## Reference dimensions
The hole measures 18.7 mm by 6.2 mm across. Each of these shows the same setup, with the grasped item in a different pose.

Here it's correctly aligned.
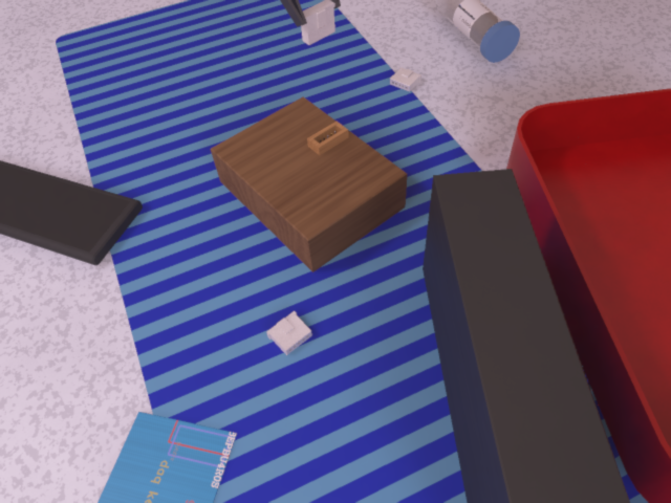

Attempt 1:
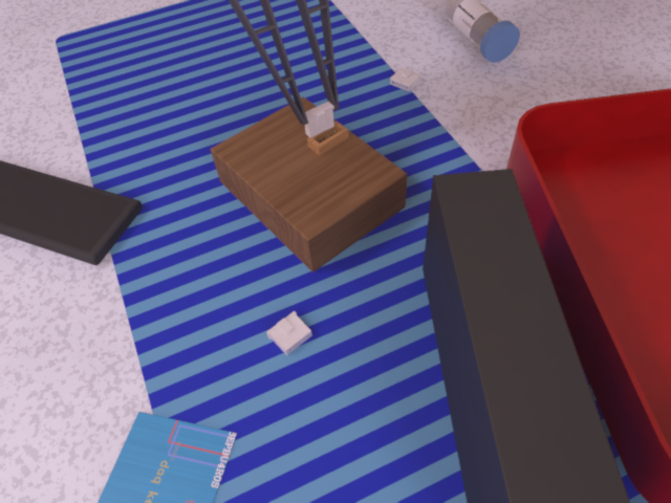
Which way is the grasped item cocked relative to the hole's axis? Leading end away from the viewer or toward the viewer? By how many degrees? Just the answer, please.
0°

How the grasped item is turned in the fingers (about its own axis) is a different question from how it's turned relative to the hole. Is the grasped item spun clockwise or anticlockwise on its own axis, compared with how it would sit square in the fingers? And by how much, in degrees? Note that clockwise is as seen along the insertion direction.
0°

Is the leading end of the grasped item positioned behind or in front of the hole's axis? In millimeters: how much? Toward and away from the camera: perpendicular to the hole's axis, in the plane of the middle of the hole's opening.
Behind, 4.2 mm

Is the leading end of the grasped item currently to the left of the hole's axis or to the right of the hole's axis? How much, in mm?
Left, 4.7 mm
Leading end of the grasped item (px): (320, 130)

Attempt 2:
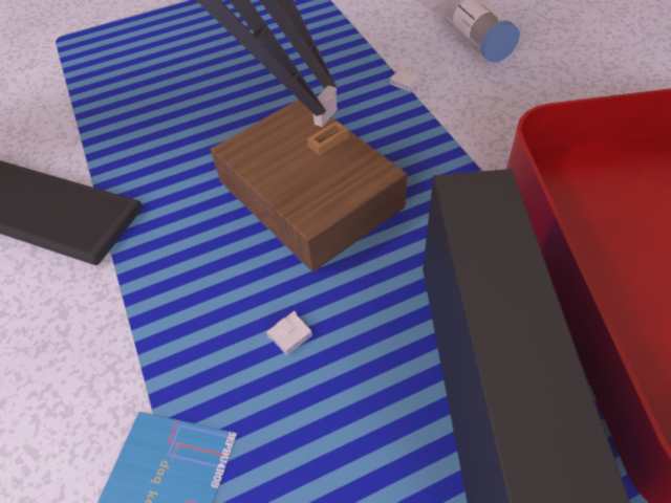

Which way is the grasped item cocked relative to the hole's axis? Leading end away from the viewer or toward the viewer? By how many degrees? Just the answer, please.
0°

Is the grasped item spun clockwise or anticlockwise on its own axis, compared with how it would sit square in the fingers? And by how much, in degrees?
Clockwise, 14°

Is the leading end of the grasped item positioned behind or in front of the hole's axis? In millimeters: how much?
Behind, 2.3 mm

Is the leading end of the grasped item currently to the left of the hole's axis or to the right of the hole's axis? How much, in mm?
Left, 0.2 mm
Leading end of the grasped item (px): (325, 117)

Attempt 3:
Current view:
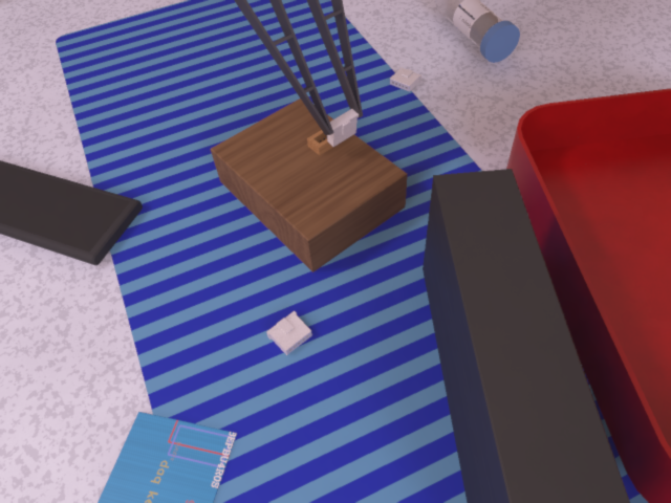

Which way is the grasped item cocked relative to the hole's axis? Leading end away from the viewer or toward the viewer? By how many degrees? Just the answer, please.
Away, 7°

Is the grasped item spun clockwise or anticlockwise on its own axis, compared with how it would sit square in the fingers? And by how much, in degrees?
0°

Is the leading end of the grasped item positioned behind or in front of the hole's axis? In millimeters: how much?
In front, 9.8 mm

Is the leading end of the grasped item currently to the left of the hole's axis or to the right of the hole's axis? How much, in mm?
Right, 8.7 mm
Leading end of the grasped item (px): (341, 137)

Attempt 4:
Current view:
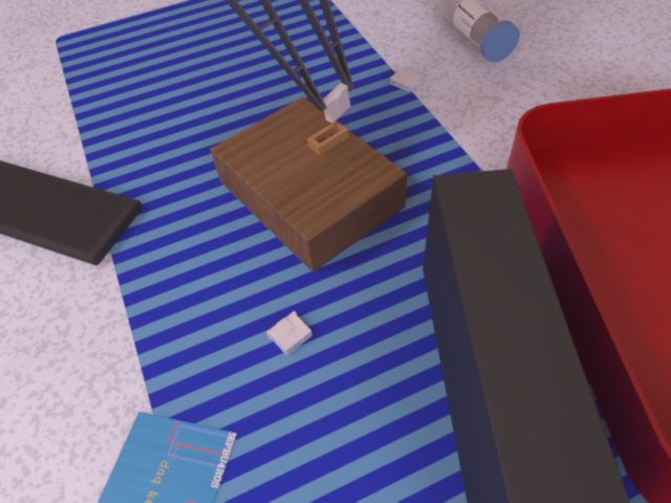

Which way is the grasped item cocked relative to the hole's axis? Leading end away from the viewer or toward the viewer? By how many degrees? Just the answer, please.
Away, 2°

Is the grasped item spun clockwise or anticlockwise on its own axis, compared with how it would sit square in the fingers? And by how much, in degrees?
Anticlockwise, 10°

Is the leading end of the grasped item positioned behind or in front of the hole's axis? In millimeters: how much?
Behind, 14.0 mm

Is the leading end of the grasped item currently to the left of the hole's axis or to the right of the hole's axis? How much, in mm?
Right, 7.9 mm
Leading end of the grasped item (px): (338, 113)

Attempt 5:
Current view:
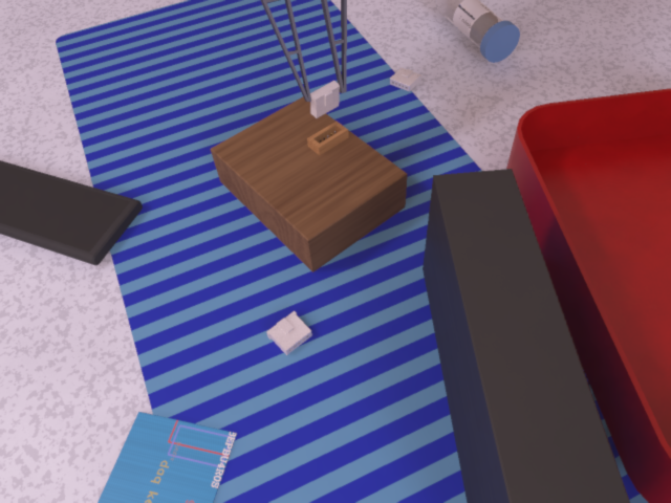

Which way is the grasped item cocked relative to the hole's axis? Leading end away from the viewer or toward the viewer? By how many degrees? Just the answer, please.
Away, 5°

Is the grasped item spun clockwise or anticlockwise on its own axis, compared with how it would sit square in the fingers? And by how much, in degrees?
Anticlockwise, 22°

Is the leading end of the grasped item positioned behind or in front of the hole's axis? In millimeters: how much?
Behind, 9.6 mm

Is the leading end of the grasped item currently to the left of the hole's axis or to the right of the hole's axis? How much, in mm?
Left, 0.4 mm
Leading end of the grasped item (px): (325, 109)

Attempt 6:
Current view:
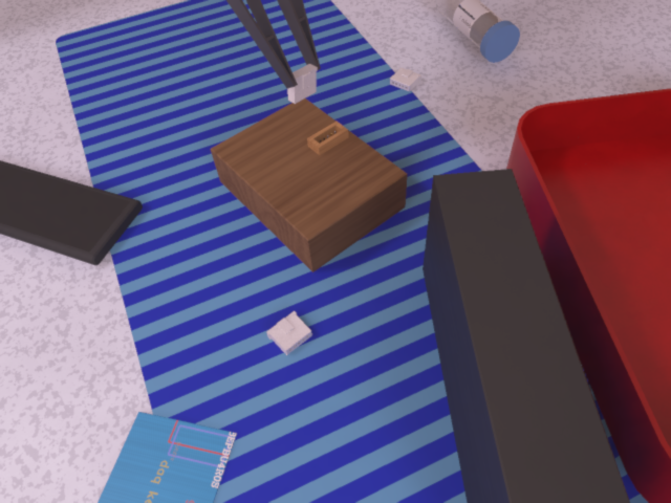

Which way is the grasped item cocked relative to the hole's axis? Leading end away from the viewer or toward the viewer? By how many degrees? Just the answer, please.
Toward, 6°

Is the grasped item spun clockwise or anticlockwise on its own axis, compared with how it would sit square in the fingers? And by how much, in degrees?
Clockwise, 8°

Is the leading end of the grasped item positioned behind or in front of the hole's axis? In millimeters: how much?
Behind, 2.0 mm

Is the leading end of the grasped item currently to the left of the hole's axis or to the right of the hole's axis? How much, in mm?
Left, 13.1 mm
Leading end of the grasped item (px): (302, 96)

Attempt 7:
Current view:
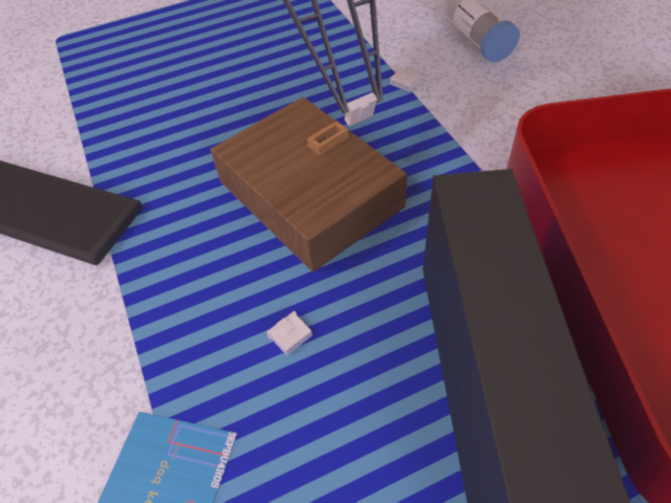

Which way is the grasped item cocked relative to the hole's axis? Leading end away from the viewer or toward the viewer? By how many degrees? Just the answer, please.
Away, 12°

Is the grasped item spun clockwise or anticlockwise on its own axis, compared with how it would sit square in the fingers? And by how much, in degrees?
Anticlockwise, 11°

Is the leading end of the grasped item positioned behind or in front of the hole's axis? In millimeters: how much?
Behind, 11.1 mm

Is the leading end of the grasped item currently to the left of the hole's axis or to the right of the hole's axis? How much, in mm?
Right, 20.3 mm
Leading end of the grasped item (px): (358, 118)
